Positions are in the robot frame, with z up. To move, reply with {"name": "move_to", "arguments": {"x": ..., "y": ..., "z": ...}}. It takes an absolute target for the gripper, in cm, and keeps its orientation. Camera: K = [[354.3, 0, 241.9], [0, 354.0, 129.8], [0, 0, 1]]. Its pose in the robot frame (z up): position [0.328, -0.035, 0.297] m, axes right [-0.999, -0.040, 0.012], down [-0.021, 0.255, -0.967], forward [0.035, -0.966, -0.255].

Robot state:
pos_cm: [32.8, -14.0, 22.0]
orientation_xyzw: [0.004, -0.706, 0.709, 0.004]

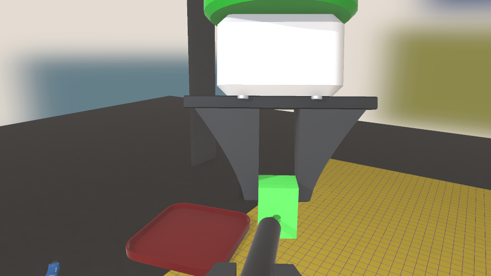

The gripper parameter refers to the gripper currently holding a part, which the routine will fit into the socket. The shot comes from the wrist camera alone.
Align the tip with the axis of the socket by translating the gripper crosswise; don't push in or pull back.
{"name": "move_to", "arguments": {"x": 32.5, "y": -14.0, "z": 22.0}}
